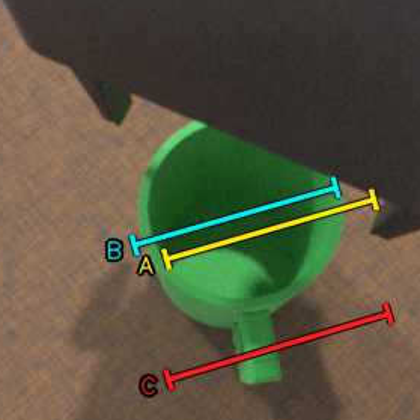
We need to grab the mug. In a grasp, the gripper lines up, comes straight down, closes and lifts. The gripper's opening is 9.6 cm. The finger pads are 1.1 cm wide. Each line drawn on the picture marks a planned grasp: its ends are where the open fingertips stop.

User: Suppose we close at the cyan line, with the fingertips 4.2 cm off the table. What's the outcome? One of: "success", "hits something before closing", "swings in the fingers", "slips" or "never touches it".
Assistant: success
